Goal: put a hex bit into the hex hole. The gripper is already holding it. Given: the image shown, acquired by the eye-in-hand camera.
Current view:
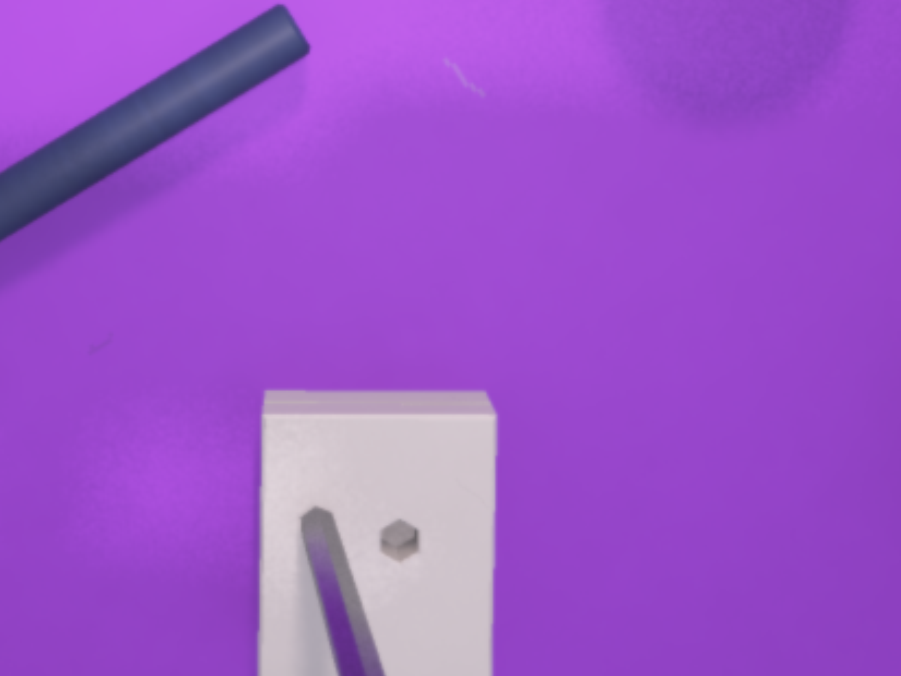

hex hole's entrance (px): [399, 541]
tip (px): [316, 523]
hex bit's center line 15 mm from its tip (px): [336, 589]
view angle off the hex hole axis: 23°
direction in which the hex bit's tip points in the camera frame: [-0.16, -0.06, 0.99]
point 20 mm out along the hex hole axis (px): [414, 630]
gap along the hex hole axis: 1 mm
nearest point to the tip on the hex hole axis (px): [400, 547]
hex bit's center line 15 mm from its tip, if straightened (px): [317, 585]
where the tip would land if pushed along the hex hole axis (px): [316, 518]
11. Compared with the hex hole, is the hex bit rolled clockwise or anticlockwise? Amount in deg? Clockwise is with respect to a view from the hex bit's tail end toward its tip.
6° anticlockwise
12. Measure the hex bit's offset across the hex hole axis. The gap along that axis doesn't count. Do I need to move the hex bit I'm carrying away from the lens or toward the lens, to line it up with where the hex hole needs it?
I need to move it away from the lens.
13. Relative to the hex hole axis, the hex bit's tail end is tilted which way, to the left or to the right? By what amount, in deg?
7° right
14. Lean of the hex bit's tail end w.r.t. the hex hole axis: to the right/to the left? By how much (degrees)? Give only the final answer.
7° right
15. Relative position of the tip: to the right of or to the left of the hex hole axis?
left
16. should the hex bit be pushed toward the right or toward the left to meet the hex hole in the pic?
toward the right
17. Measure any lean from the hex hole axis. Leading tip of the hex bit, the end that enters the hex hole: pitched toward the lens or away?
Toward the lens
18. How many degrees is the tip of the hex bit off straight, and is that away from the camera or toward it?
3°, toward the camera
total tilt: 7°
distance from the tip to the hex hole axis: 10 mm
